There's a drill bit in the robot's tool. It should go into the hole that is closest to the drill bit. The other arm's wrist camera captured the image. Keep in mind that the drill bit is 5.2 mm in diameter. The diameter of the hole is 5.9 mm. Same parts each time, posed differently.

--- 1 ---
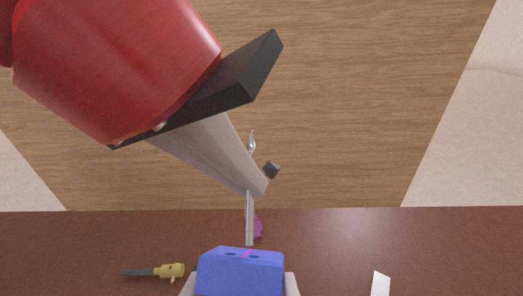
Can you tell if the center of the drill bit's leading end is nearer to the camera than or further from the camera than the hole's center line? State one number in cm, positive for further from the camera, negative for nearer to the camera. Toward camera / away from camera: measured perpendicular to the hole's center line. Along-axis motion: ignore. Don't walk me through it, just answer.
-0.3
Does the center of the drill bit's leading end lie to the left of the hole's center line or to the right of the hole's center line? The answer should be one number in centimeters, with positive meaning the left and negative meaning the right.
0.3
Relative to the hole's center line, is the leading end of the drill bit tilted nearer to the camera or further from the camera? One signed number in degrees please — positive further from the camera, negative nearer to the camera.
-3
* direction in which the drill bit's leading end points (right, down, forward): [-0.01, 0.95, -0.31]

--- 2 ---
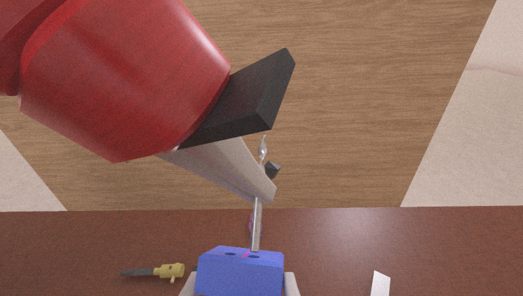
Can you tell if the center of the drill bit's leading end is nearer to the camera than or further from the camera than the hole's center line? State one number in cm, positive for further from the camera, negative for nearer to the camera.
0.0
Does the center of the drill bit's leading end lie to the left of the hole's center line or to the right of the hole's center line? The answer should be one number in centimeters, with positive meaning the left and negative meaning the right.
0.0
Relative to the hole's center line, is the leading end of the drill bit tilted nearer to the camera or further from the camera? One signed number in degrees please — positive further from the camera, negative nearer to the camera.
0
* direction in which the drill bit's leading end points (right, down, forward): [-0.08, 0.96, -0.27]

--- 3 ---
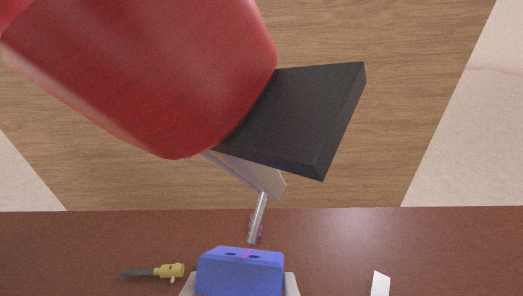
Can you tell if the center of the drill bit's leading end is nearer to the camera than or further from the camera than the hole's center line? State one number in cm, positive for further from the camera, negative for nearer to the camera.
-0.2
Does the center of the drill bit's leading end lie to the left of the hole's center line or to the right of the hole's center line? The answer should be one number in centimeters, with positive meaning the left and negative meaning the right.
0.2
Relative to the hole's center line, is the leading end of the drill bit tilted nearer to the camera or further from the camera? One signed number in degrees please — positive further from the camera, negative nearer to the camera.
11
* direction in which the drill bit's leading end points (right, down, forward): [-0.29, 0.96, -0.08]

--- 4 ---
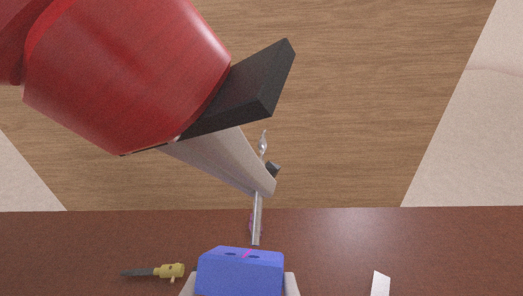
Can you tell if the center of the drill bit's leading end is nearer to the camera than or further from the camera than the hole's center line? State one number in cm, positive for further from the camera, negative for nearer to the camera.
0.0
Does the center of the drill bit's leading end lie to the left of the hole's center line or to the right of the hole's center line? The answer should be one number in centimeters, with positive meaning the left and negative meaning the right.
0.0
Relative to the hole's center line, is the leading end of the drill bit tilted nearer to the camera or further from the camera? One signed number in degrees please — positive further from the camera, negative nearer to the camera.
0
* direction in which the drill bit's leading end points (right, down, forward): [-0.08, 0.96, -0.26]
